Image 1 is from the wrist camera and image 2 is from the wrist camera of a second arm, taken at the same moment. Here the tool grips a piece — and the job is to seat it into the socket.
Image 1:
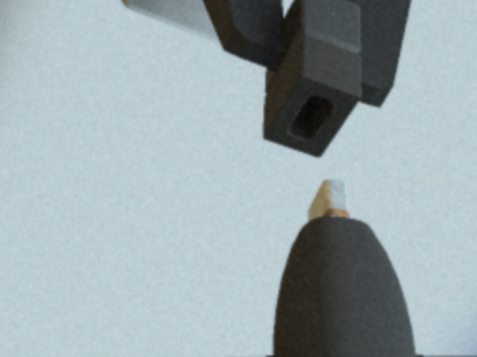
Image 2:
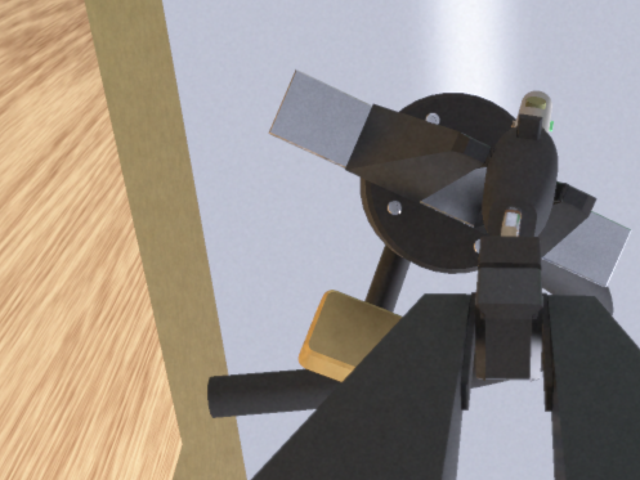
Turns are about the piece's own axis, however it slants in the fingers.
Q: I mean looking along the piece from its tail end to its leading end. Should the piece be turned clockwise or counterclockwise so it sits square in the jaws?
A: counterclockwise
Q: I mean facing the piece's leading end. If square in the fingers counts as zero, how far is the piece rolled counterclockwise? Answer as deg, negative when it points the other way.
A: 21.0
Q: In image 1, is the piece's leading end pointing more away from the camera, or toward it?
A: away
